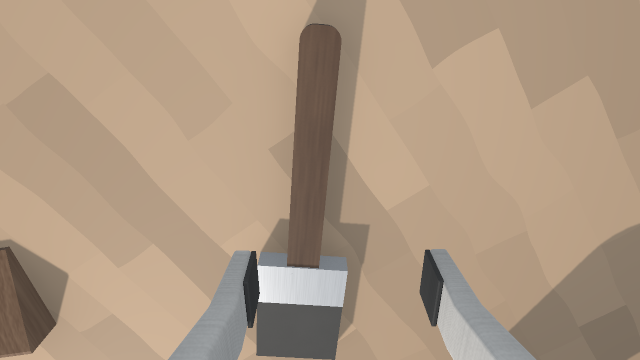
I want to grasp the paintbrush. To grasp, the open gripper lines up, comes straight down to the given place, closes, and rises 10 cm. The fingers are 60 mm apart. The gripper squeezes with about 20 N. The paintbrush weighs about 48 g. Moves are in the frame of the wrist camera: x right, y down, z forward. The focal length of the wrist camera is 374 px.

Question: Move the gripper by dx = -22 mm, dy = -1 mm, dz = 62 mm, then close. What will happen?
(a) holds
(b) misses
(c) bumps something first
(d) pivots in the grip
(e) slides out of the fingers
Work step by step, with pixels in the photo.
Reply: Open fingertips: (236, 241) and (349, 240)
Their height above the table: 14 mm
Way in: clear.
Between the pads: nothing. They close 2 mm short of it.
Answer: b

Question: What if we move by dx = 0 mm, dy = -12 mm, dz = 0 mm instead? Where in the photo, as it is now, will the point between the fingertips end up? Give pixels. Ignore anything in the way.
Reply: (340, 240)

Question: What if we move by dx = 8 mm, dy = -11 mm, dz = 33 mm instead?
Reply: (353, 230)
